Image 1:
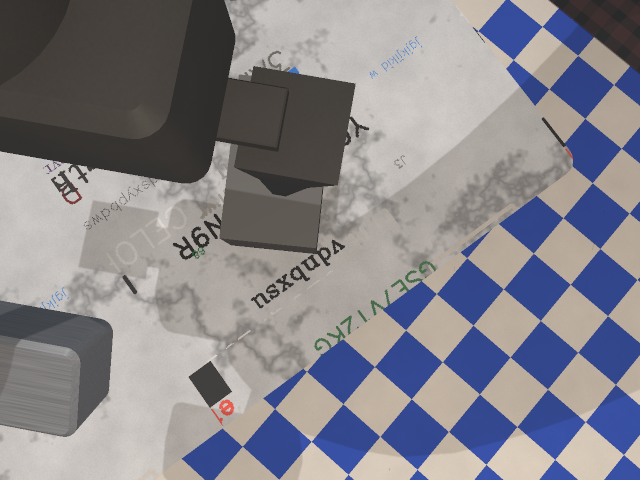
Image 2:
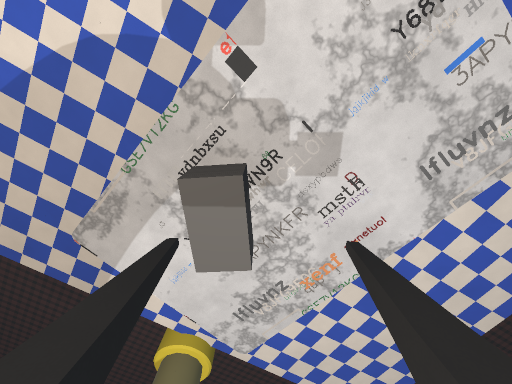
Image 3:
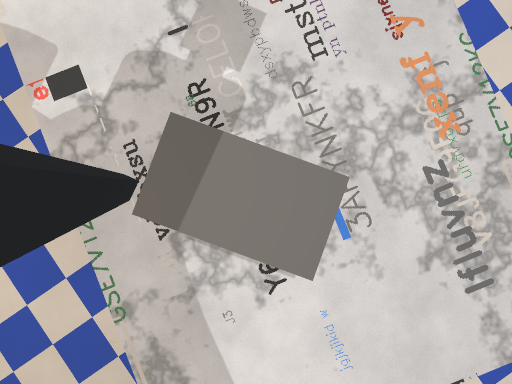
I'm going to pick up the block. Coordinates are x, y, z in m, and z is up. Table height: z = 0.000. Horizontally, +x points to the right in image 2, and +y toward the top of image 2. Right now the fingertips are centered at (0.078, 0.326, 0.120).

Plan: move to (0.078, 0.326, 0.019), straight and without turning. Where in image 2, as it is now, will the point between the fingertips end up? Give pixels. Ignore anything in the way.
(262, 189)

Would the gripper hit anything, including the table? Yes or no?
Yes
